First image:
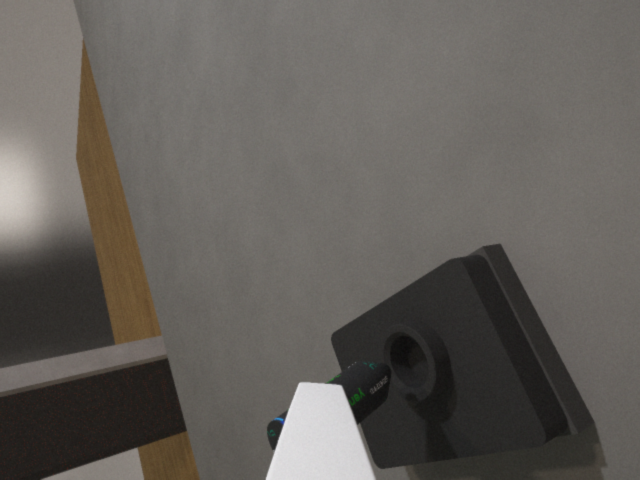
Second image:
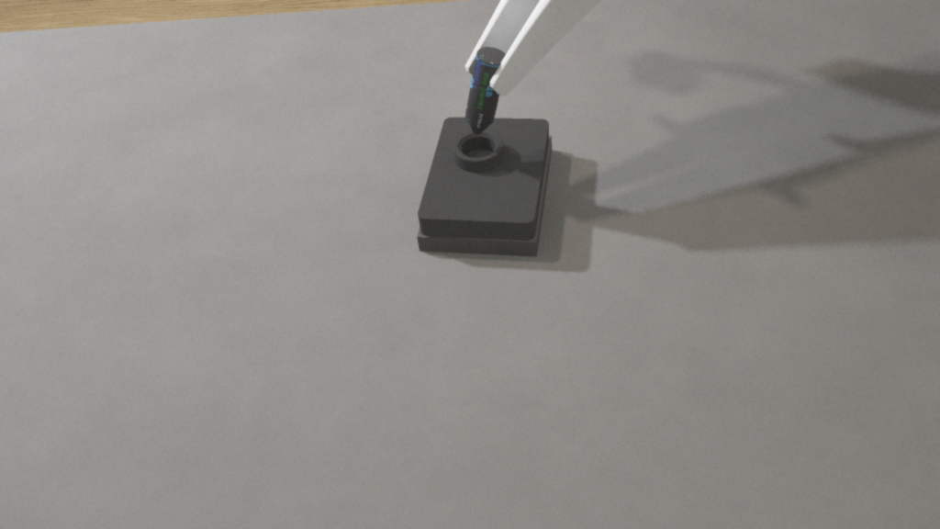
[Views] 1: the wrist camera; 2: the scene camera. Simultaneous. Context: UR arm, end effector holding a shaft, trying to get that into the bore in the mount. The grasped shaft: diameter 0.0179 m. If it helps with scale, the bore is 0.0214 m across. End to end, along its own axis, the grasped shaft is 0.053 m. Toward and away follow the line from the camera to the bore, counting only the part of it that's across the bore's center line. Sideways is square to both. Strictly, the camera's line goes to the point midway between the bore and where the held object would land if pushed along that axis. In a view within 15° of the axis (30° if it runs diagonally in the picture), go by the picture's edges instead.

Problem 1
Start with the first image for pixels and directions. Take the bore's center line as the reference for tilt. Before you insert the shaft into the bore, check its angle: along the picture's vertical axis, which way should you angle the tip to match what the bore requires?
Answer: Down

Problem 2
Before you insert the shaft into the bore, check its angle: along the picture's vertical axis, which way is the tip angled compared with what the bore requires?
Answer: Up

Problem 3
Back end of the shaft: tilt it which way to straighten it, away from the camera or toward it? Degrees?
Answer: Away from the camera, 3°

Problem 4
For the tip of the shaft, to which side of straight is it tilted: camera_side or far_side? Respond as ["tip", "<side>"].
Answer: ["tip", "far_side"]
